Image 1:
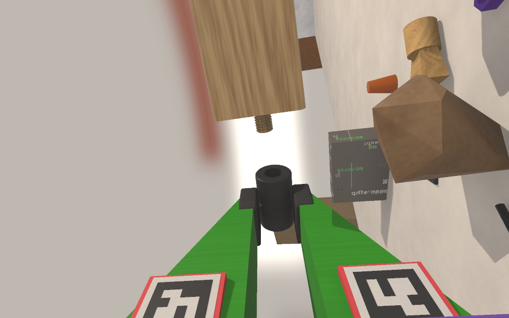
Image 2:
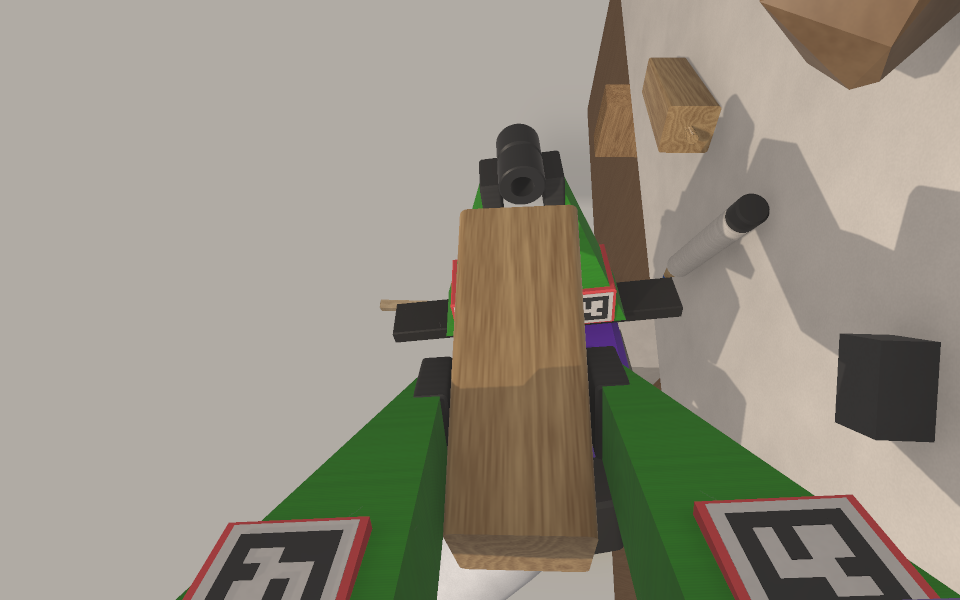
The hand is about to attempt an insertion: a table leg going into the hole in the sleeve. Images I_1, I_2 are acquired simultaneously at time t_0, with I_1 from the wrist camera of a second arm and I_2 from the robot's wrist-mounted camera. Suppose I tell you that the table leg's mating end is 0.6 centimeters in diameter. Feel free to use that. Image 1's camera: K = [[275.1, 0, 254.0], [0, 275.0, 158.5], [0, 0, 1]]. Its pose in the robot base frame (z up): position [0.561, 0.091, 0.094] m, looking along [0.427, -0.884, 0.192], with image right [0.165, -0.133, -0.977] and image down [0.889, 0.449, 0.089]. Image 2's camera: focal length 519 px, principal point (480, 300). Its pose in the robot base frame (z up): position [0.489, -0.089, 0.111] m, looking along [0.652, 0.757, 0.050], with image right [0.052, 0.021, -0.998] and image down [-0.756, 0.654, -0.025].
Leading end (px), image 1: (264, 130)
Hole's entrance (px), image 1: (273, 172)
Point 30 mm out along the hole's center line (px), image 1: (266, 91)
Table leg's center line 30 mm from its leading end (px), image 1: (250, 37)
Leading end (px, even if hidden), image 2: (519, 221)
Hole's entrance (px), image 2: (522, 186)
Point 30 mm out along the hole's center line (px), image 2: (530, 261)
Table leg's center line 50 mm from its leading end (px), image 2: (520, 389)
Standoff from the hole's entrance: 16.5 mm
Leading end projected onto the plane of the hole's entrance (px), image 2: (516, 183)
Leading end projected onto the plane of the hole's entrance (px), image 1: (268, 171)
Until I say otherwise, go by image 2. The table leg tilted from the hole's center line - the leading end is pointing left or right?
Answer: Right
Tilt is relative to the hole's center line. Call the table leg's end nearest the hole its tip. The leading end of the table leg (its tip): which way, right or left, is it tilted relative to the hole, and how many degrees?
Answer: Right, 3°
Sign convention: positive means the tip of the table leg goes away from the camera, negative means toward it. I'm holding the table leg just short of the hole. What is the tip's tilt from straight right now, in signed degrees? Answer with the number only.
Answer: -2
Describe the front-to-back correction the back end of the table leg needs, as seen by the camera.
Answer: Leaning toward the camera
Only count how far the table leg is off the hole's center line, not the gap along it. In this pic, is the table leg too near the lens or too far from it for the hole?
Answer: Too near
